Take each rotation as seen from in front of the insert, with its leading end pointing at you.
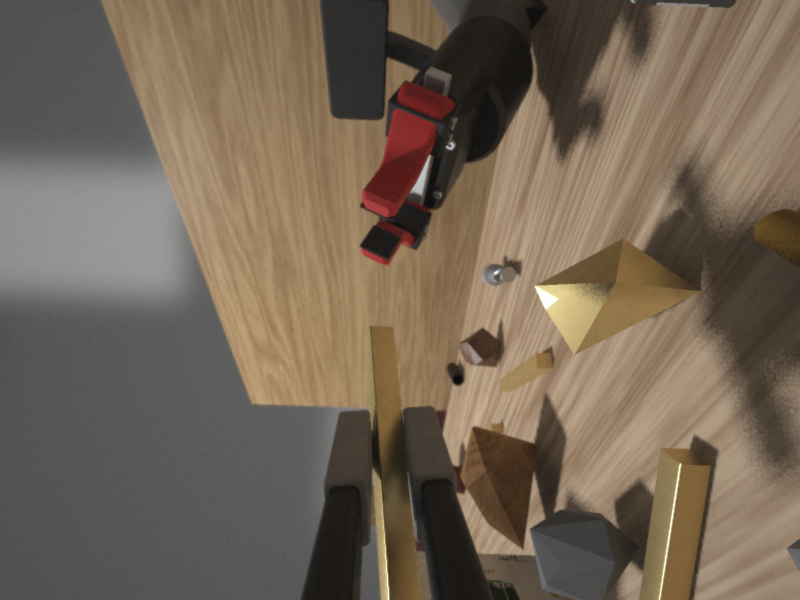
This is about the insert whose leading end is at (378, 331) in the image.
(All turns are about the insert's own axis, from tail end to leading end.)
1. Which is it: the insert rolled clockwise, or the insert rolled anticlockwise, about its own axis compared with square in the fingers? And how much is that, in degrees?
Anticlockwise, 17°
